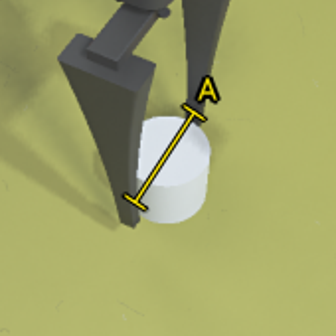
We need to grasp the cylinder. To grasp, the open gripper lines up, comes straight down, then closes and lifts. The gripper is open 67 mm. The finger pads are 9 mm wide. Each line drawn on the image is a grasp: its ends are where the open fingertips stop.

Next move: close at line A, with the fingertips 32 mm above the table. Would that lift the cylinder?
Yes.
